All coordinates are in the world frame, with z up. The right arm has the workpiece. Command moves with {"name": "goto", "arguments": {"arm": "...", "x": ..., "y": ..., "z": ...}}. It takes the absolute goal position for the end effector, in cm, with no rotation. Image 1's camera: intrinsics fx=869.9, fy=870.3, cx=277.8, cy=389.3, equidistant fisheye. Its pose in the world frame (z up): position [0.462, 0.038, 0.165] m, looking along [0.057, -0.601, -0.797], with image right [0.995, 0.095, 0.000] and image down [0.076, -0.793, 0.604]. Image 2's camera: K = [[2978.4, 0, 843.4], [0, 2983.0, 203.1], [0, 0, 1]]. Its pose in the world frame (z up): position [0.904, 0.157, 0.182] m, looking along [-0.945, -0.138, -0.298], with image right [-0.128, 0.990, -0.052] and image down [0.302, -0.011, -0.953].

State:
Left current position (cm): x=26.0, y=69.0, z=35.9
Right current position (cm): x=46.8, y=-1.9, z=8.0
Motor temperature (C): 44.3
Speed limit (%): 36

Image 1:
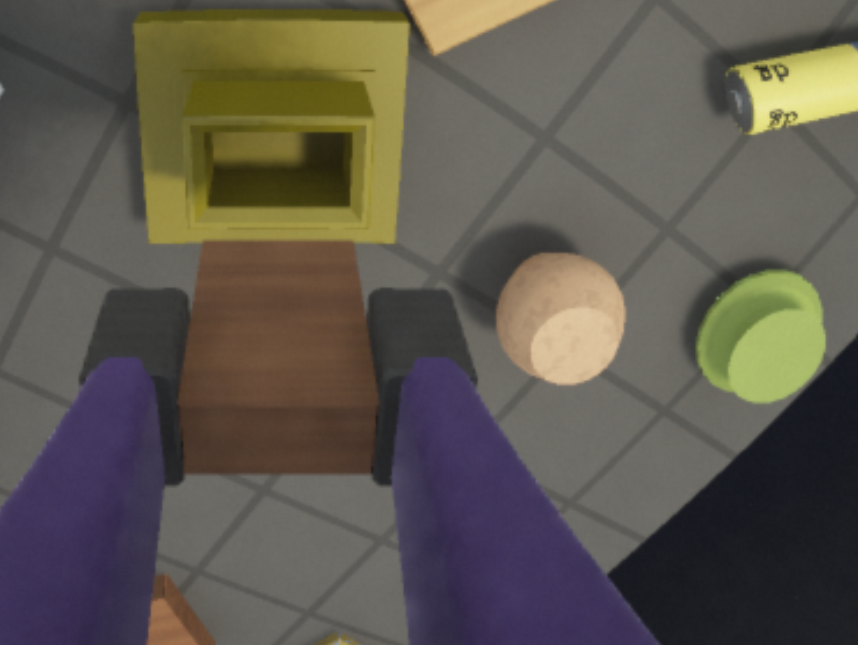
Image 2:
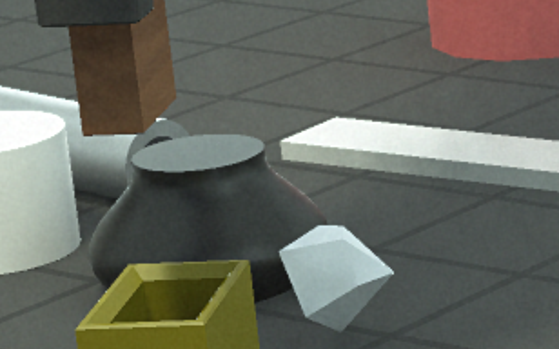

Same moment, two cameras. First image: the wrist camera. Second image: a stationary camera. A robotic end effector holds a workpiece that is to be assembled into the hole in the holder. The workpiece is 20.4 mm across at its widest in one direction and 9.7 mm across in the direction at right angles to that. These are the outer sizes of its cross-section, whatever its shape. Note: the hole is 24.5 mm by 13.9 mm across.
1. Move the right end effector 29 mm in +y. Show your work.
Now at x=46.8, y=-1.9, z=8.0
Move by x=0.0, y=2.9, z=0.0
x: 46.8 + 0.0 = 46.8
y: -1.9 + 2.9 = 1.0
z: 8.0 + 0.0 = 8.0
=> {"name": "goto", "arguments": {"arm": "right", "x": 46.8, "y": 1.0, "z": 8.0}}
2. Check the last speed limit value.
36%
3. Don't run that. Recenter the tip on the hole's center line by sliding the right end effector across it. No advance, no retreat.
{"name": "goto", "arguments": {"arm": "right", "x": 46.8, "y": -1.7, "z": 8.0}}
